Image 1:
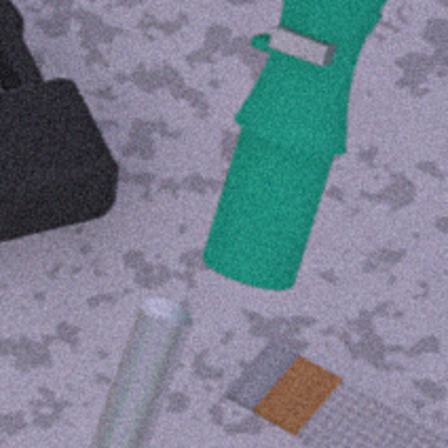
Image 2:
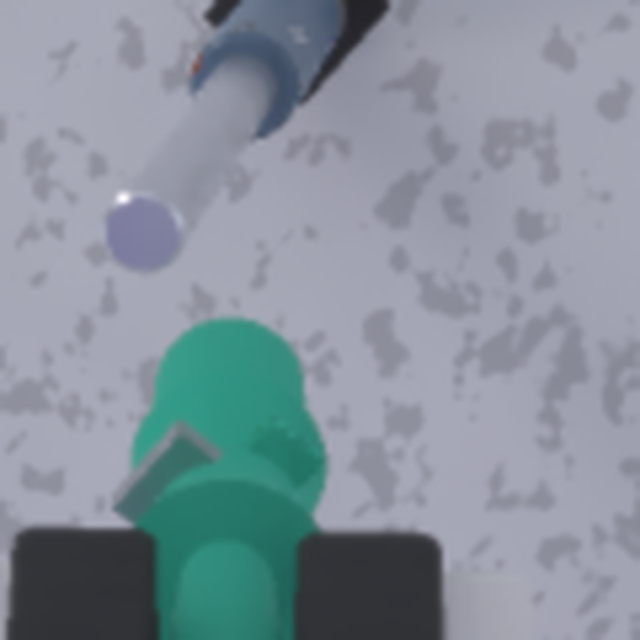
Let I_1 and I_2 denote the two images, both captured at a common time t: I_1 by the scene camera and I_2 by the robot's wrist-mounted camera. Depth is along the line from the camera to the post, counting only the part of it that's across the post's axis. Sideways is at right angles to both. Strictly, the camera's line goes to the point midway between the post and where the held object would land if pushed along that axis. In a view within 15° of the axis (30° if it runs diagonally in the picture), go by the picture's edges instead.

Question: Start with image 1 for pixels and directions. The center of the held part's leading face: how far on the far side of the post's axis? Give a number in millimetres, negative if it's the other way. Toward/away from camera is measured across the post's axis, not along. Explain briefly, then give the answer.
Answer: Image 1: leading end at x=247, y=273, post at x=168, y=309
Image 2: leading end at x=229, y=387, post at x=142, y=234
Let g be the gap along the axis, d the offset away from image 1's camera, and s the offset to the right in image 1
s ≈ 6.0 mm
In image 1 it looks 6.0 mm out along the axis: 0.92 g + 0.38 d = 6.0
In image 2 it looks 10.0 mm across the axis (right is positive): 0.98 d + 0.19 s = 10.0
Solving: g = 2.8 mm, d = 9.0 mm
So: +9.0
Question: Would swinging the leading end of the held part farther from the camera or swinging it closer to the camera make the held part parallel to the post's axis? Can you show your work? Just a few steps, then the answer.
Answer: Leading end at x=247, y=273
20 mm back along its center line: x=305, y=84
If it were straight, that would be at x=312, y=93
The difference has a component of 8.4 px farther from the camera
At about 3.31 px/mm, that's 8.4 / 3.31 = 2.5 mm
Its rear end leans asin(2.5 / 20) = 7° that way, so its leading end points closer to the camera
So: Farther
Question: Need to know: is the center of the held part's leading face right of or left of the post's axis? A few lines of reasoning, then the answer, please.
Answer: Leading end at x=247, y=273, post at x=168, y=309
Gap along the axis ≈ 2.8 mm
Pushed straight on, it lands at x=238, y=298
Its miss has a component of 61.7 px right
Scale that way ≈ 10.34 px/mm
Offset = 61.7 / 10.34 = 6.0 mm
So: Right
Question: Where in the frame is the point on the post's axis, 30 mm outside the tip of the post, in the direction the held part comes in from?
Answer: x=267, y=34
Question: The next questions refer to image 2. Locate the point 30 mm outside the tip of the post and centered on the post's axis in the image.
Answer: x=43, y=375
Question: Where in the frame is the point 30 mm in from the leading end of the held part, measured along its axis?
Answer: x=226, y=567
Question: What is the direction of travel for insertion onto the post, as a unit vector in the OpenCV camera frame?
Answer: [0.13, -0.30, 0.95]
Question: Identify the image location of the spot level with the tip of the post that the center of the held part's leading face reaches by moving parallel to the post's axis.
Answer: x=235, y=374
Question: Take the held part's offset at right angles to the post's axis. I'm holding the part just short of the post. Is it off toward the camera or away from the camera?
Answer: It's off away from the camera.
